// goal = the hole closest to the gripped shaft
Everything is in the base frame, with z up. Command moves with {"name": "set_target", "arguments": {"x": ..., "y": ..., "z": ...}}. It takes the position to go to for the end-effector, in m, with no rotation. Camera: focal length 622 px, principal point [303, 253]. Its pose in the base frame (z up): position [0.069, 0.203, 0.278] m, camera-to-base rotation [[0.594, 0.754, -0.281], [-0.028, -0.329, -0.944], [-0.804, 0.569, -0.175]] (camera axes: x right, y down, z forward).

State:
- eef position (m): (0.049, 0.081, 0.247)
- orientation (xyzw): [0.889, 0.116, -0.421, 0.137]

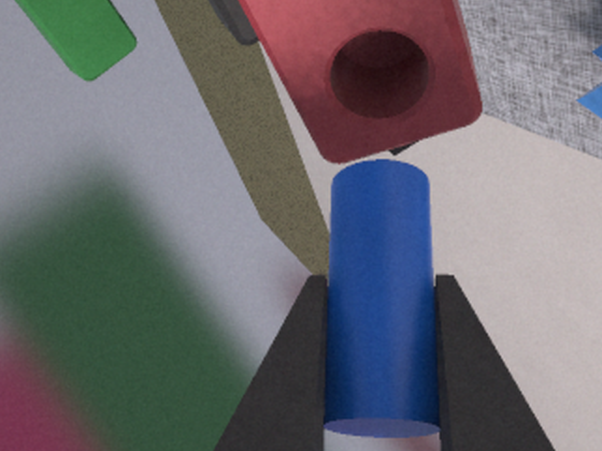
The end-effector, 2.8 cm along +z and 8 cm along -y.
{"name": "set_target", "arguments": {"x": 0.049, "y": 0.001, "z": 0.275}}
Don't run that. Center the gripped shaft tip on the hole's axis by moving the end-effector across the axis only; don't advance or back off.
{"name": "set_target", "arguments": {"x": 0.045, "y": 0.091, "z": 0.245}}
